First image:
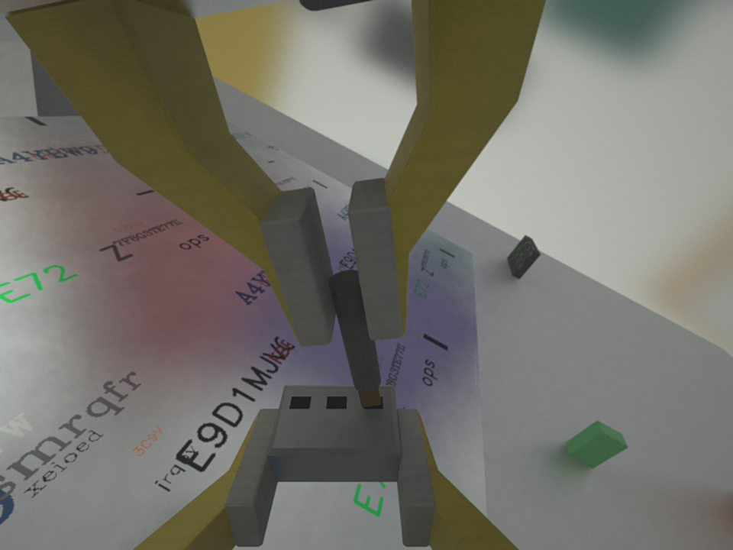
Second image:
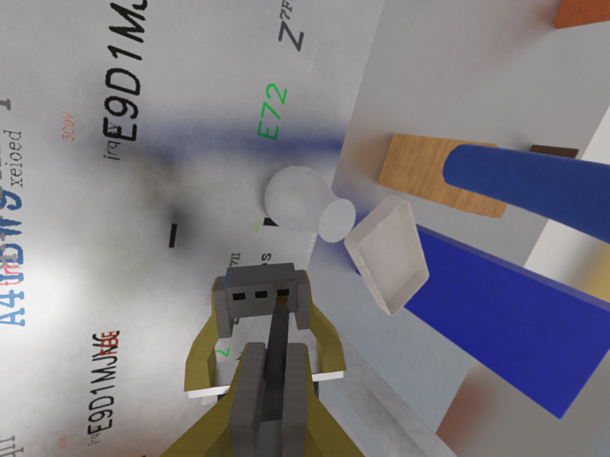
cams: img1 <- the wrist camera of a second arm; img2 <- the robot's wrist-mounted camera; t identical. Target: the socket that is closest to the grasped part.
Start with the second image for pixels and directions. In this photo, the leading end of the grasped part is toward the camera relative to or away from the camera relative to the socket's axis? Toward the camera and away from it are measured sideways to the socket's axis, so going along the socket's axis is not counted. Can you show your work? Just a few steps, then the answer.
The second image: tip at [282, 299], socket at [283, 292]
The first image: tip at [371, 400], socket at [372, 402]
Let g be the gap along the axis, d the offset away from the second image's camera, and s the offset to the right in the second image
s ≈ -0.7 mm
In the second image it looks 3.2 mm out along the axis: 0.62 g + 0.78 d = 3.2
In the first image it looks 0.6 mm out along the axis: 0.57 g - 0.82 d + 0.09 s = 0.6
Solving: g = 3.3 mm, d = 1.5 mm
Final answer: away
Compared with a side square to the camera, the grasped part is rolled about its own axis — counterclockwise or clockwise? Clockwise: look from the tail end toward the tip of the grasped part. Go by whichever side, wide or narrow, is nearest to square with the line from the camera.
counterclockwise
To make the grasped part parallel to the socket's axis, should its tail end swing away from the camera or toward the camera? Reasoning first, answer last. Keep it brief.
If it were straight, the grasped part would be seen about 40° from end-on
It's seen about 39° from end-on
Its tail end leans 40 - 39 = 1° toward the camera, so its tip points away from the camera
Final answer: away
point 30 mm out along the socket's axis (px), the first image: [374, 329]
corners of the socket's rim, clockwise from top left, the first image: [362, 396], [382, 396], [383, 409], [362, 409]
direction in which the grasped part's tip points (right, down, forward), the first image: [0.14, 0.84, 0.53]
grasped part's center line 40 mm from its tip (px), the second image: [275, 370]
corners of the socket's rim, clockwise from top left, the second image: [276, 289], [289, 288], [289, 295], [277, 296]
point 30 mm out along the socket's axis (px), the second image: [288, 339]
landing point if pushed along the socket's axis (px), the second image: [281, 295]
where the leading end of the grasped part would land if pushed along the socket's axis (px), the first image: [370, 407]
